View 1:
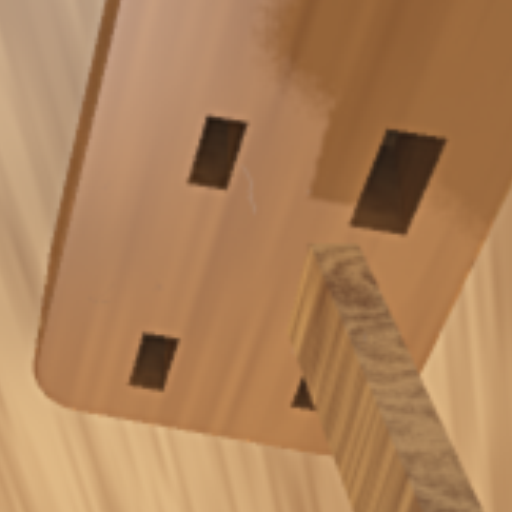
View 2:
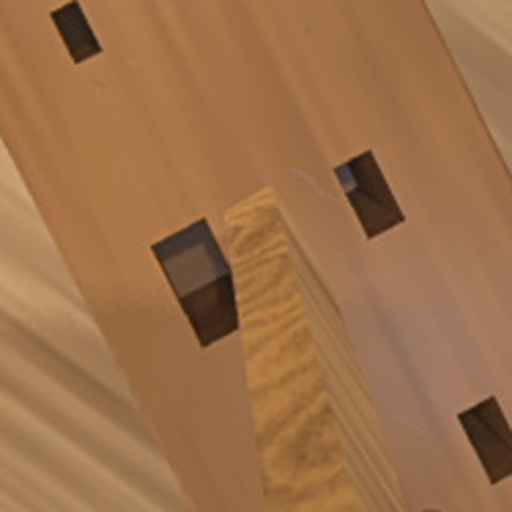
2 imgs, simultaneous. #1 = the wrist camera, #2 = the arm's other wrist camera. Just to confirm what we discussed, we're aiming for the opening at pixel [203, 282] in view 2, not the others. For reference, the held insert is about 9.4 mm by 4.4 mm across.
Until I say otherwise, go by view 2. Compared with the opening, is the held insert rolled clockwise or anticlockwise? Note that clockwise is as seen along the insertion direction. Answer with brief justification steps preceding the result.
Across its tip, its midline runs from (253, 260) to (300, 233)
Matched to the opening, that would run from (252, 258) to (301, 235)
So it's rolled about 5° anticlockwise
Answer: anticlockwise
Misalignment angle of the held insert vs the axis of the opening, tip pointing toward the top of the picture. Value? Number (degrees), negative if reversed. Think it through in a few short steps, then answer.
Tip at (277, 246)
30 mm back along its center line: (324, 438)
If it were straight, that would be at (380, 367)
The difference has a component of 72.2 px toward the bottom of the picture
At about 17.53 px/mm, that's 72.2 / 17.53 = 4.1 mm
Its rear end leans asin(4.1 / 30) = 8° that way, so its tip points toward the top of the picture
Answer: +8
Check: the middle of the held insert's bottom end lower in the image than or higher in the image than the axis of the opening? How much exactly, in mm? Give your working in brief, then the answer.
Tip at (277, 246), opening at (203, 282)
Gap along the axis ≈ 14.0 mm
Pushed straight in, it lands at (247, 212)
Its miss has a component of 70.1 px toward the top of the picture
Scale that way ≈ 10.89 px/mm
Offset = 70.1 / 10.89 = 6.4 mm
Answer: higher, 6.4 mm
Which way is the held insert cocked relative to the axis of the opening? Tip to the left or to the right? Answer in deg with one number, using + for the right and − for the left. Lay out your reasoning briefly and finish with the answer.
Tip at (277, 246)
30 mm back along its center line: (324, 438)
If it were straight, that would be at (380, 367)
The difference has a component of 54.2 px to the left
At about 17.22 px/mm, that's 54.2 / 17.22 = 3.1 mm
Its rear end leans asin(3.1 / 30) = 6° that way, so its tip points to the right
Answer: +6
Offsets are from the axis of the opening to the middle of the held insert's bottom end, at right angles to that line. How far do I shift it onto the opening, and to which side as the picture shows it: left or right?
4.1 mm to the left
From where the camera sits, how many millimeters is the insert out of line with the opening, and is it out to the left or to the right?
4.1 mm, to the right
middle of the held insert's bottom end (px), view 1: (321, 288)
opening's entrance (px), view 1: (396, 183)
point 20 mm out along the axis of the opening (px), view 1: (414, 304)
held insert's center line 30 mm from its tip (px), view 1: (407, 495)
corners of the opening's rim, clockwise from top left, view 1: (386, 128), (448, 138), (405, 235), (348, 226)
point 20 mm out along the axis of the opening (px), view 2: (239, 350)
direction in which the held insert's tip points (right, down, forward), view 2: [0.04, -0.14, 0.99]
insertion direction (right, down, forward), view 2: [-0.07, -0.01, 1.00]
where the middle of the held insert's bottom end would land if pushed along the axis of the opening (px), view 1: (315, 207)
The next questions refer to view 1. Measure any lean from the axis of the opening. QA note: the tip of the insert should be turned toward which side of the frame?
Right
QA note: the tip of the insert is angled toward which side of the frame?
Left
